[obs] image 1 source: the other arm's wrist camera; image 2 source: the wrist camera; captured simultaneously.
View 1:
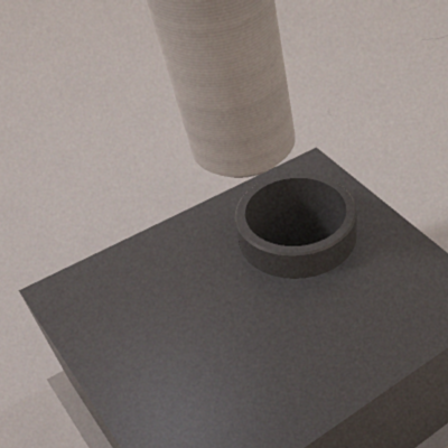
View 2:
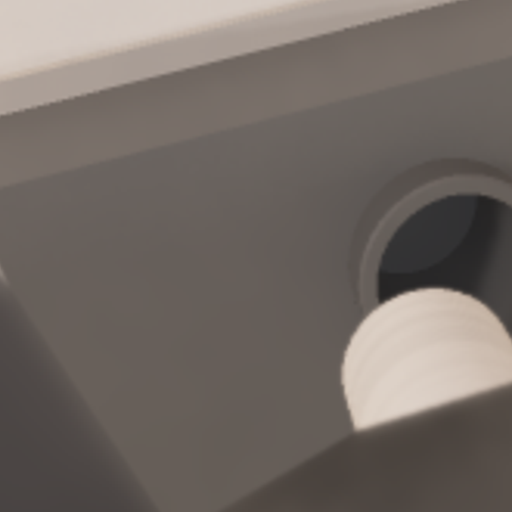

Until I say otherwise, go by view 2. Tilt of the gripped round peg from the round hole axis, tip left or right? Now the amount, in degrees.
3° right

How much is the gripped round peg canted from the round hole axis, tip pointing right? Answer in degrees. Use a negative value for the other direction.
3

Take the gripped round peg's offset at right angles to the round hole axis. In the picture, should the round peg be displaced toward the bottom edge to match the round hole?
No

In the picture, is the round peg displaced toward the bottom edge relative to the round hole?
Yes

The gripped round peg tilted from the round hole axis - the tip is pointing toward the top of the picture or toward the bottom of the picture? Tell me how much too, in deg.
1° down
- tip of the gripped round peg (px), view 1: (245,151)
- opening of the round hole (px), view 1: (295,210)
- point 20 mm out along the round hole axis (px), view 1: (288,125)
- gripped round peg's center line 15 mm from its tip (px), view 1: (228,74)
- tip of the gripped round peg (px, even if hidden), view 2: (424,363)
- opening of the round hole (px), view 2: (460,279)
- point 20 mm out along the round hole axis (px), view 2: (510,349)
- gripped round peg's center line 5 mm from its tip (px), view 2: (433,383)
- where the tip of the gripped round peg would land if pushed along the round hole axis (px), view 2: (387,296)
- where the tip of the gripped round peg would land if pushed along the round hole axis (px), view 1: (257,229)
